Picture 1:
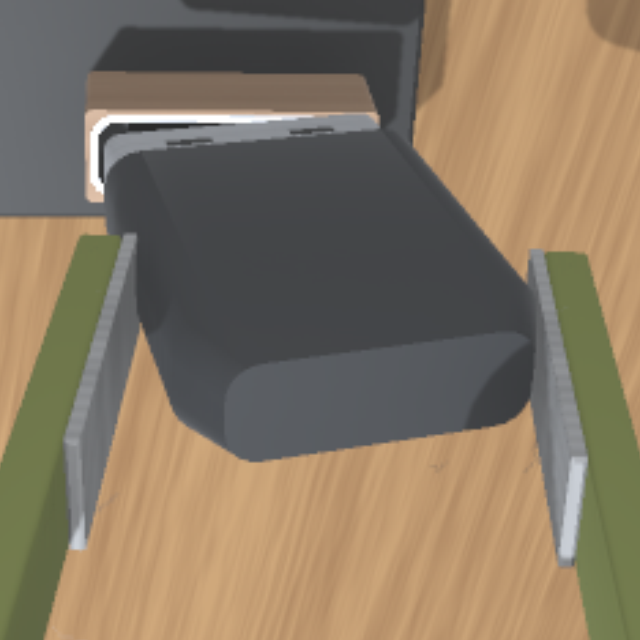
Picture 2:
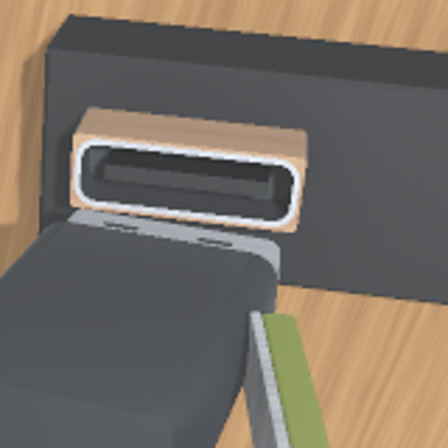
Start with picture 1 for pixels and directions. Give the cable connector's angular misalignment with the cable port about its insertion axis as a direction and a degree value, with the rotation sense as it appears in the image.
anticlockwise 1.5 deg
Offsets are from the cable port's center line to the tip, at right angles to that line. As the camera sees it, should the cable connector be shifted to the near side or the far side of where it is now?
the far side
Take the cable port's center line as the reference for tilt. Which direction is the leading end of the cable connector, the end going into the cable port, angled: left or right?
left
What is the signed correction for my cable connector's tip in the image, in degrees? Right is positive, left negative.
9.9°
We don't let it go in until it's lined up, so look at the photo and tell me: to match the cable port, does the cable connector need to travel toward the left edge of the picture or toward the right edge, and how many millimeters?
Toward the left edge, 1.0 mm
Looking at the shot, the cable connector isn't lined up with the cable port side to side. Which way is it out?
Right
